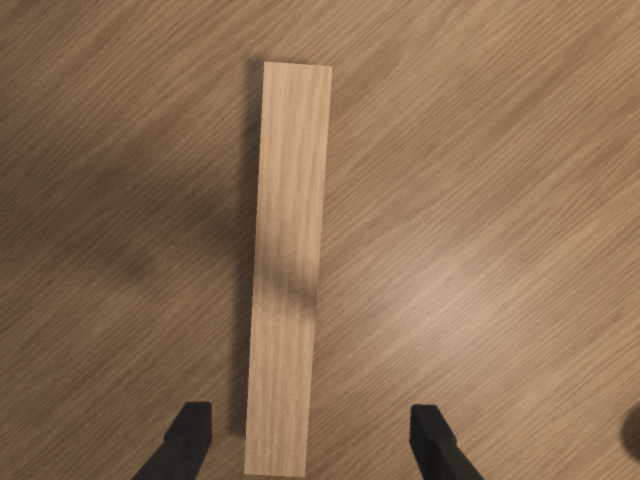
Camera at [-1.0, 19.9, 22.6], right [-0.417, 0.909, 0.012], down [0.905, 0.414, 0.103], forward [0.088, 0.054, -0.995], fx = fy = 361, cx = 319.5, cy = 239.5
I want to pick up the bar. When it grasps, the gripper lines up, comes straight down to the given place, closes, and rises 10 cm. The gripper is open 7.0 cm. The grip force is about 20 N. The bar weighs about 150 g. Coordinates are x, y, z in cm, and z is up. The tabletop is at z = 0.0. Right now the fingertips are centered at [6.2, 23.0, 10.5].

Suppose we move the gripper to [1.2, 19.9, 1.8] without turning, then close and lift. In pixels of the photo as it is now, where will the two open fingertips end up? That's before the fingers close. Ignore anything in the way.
[239, 235] and [359, 237]

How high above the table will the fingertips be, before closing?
1.8 cm

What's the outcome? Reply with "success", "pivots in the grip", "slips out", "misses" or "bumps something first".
success

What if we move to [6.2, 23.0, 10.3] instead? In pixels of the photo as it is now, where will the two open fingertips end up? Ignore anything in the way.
[214, 418] and [408, 420]

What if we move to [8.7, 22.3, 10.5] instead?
[167, 475] and [362, 477]
